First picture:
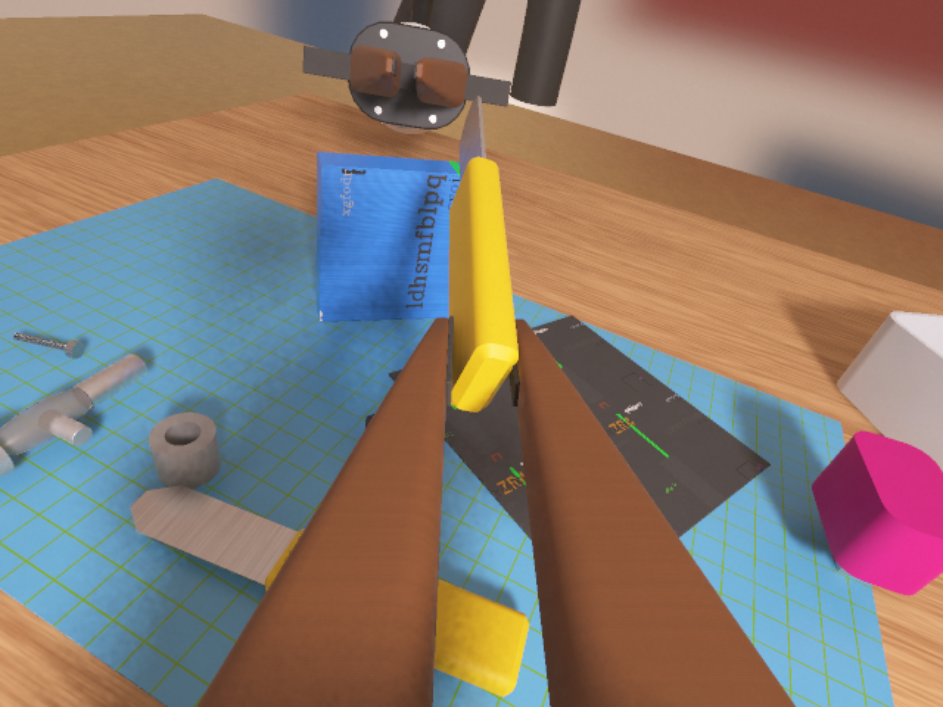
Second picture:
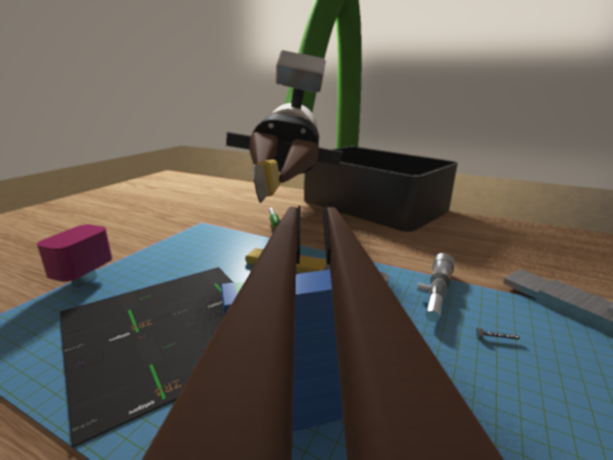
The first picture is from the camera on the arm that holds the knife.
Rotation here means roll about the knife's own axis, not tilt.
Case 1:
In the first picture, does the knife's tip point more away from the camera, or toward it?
away

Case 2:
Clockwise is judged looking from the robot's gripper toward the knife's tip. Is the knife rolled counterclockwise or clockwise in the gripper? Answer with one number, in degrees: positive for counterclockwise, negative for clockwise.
-19
